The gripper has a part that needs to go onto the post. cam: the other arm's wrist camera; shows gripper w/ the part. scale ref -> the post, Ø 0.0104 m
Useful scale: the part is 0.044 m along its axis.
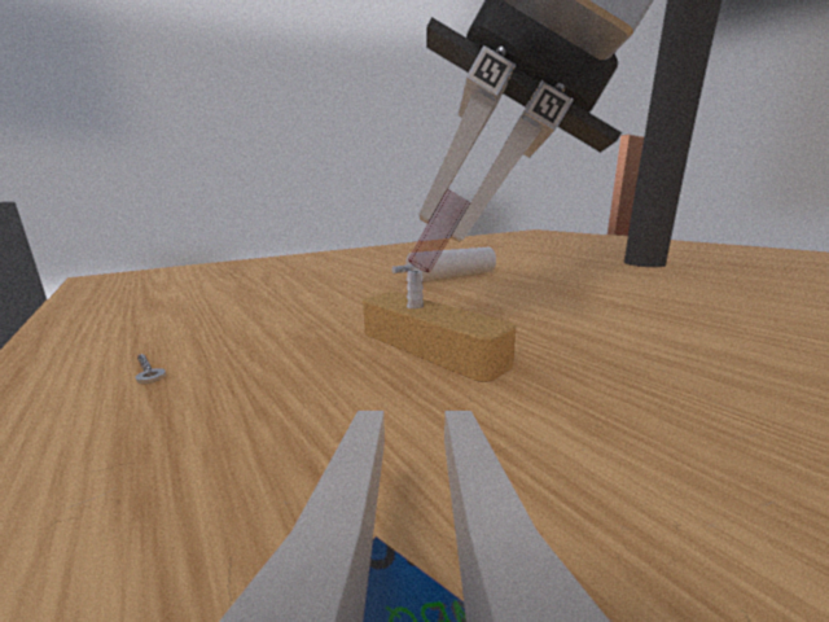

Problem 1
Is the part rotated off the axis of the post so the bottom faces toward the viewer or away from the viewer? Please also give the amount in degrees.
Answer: Away, 2.4°
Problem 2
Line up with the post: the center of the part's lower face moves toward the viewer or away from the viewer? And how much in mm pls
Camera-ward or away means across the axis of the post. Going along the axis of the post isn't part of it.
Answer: Hard to tell from this view: probably between 1.0 mm away and 17.0 mm away. A closer look or another angle would help.
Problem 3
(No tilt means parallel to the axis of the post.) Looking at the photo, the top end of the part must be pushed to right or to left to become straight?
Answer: left
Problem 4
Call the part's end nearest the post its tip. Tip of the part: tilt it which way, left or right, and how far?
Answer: 29.8° to the right
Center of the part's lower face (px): (418, 266)
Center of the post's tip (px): (414, 271)
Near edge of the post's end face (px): (414, 273)
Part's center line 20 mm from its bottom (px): (436, 235)
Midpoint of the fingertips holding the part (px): (439, 230)
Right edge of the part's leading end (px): (430, 272)
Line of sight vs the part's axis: 78.9°
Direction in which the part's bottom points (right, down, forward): [-0.48, 0.82, 0.30]
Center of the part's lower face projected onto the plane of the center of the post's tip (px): (418, 275)
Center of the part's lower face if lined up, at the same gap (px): (414, 263)
